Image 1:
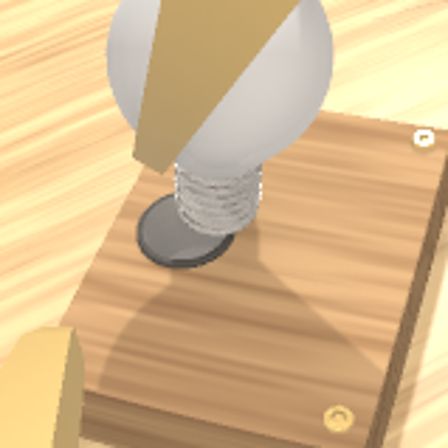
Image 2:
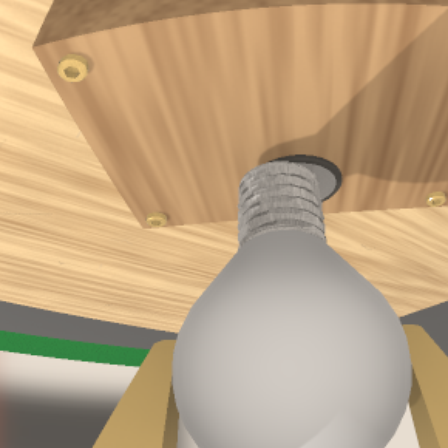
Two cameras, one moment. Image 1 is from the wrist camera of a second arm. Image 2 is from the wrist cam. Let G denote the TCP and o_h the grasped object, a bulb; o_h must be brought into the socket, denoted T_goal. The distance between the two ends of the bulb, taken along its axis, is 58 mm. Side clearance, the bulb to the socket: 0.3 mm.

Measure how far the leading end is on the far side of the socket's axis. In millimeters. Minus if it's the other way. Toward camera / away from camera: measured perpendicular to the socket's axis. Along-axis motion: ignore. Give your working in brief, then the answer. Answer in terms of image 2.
Image 2: leading end at (278, 187), socket at (296, 186)
Image 1: leading end at (217, 204), socket at (185, 225)
Let g be the gap along the axis, d the offset away from image 2's camera, and s the offset to the right in image 2
s ≈ -3.8 mm
In image 2 it looks -0.2 mm out along the axis: 0.84 g + 0.54 d + 0.01 s = -0.2
In image 1 it looks 7.1 mm across the axis (right is positive): -0.87 d - 0.5 s = 7.1
Solving: g = 3.6 mm, d = -6.0 mm
=> -6.0
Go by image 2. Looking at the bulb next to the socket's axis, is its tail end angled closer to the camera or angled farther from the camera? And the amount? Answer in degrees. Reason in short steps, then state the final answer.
If it were straight, the bulb would be seen about 57° from end-on
It's seen about 49° from end-on
Its tail end leans 57 - 49 = 8° closer to the camera, so its leading end points farther from the camera
=> 8° closer
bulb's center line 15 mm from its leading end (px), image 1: (218, 153)
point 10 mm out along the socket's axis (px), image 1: (178, 191)
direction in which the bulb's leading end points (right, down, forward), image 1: [-0.10, 0.68, 0.73]
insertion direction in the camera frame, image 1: [0.04, 0.71, 0.71]
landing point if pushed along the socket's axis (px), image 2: (277, 172)
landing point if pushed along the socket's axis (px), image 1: (219, 216)
